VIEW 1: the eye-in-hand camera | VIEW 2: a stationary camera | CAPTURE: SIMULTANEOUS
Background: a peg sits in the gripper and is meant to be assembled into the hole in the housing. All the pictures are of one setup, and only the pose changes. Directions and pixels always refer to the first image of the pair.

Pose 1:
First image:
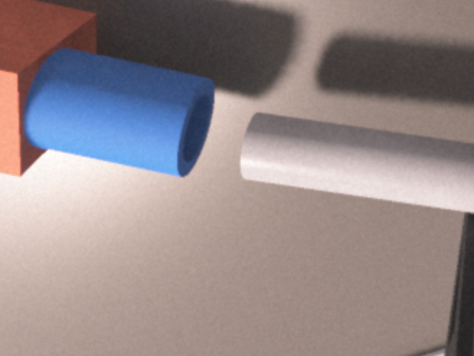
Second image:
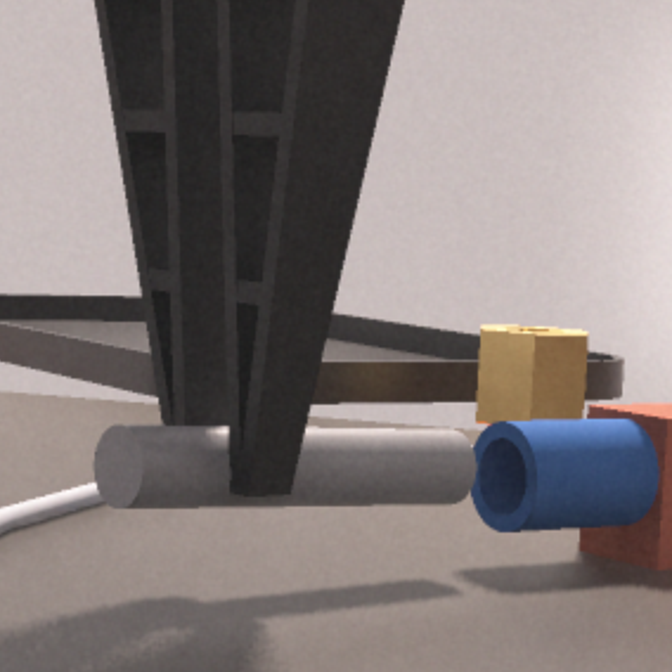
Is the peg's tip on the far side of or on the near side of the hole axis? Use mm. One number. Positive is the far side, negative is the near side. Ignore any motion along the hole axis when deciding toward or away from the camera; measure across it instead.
-2
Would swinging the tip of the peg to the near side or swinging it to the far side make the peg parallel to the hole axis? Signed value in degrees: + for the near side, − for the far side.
6
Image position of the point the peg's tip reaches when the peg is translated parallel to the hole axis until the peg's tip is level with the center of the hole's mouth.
[192, 132]

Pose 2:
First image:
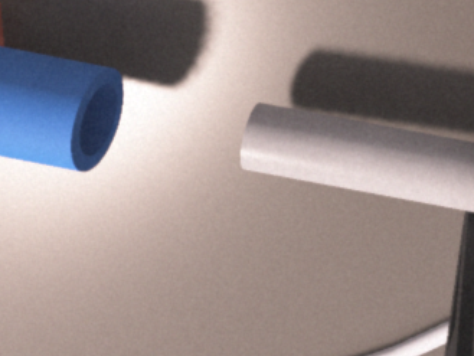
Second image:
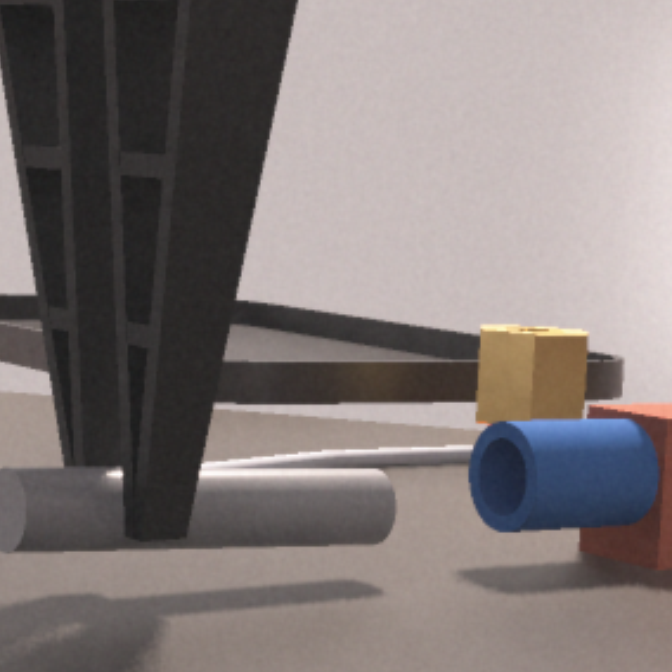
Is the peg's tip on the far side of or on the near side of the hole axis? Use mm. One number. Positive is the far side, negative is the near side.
3
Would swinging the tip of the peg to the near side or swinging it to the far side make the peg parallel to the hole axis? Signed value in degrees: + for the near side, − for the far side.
3
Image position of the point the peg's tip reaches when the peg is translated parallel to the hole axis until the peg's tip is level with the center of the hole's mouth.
[110, 108]
